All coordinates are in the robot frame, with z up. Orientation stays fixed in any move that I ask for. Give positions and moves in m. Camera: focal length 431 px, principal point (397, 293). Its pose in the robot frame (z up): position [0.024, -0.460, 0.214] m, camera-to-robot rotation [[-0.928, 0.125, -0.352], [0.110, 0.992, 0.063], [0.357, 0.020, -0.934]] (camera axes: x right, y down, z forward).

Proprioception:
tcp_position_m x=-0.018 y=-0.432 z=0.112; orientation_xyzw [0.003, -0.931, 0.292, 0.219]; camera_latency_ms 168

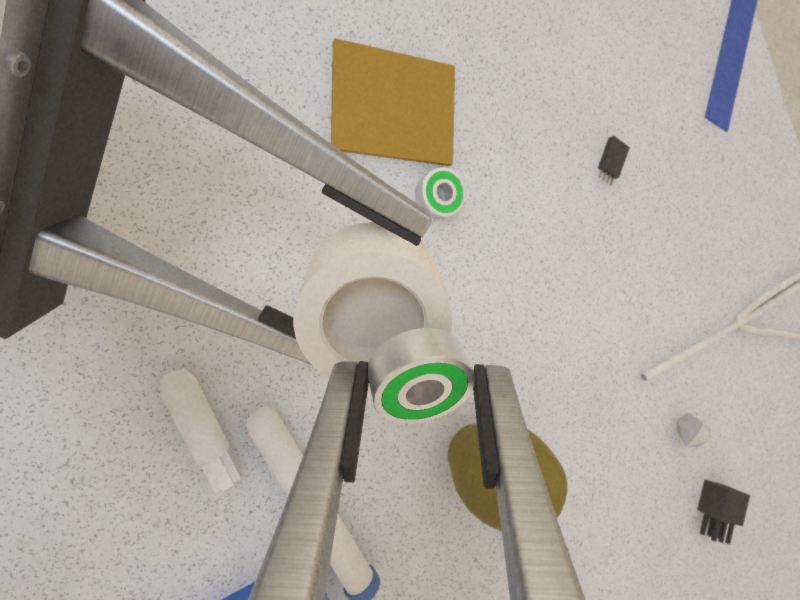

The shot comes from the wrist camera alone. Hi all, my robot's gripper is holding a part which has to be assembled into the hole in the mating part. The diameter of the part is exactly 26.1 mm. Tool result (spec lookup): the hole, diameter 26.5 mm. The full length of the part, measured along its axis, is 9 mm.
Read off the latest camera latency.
168 ms
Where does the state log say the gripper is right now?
x=-0.018 y=-0.432 z=0.112
